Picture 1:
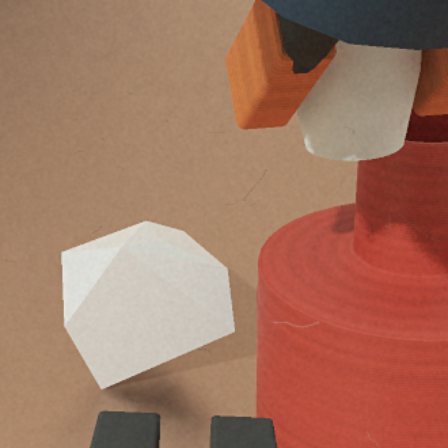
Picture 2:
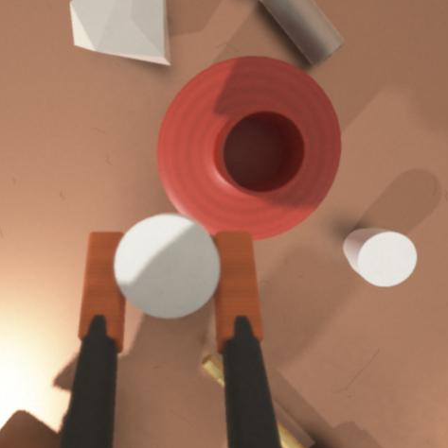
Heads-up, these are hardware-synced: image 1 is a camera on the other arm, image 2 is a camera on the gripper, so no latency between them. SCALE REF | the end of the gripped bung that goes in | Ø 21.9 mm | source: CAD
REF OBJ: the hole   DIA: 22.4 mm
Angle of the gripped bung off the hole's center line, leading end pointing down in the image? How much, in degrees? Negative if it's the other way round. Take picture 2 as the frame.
+2
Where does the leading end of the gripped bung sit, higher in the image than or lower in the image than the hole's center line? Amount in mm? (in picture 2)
Lower, 26 mm
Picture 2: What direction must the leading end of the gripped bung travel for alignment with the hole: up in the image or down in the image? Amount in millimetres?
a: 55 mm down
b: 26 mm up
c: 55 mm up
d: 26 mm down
b
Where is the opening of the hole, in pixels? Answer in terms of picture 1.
(425, 121)
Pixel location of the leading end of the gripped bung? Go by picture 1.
(354, 143)
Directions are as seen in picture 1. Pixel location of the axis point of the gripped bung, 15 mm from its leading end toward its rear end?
(353, 56)
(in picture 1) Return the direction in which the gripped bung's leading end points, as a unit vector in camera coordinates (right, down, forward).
[0.07, 0.88, 0.46]
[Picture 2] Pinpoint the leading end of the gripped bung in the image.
(174, 247)
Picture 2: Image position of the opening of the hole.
(263, 152)
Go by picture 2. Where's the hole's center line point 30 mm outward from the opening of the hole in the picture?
(289, 152)
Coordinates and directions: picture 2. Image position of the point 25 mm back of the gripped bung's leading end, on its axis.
(166, 266)
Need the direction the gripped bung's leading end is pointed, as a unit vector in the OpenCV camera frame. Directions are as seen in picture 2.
[0.12, -0.16, 0.98]
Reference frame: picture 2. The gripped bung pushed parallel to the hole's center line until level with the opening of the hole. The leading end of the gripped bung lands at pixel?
(175, 241)
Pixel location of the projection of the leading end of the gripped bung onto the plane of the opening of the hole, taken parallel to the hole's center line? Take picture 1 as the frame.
(352, 186)
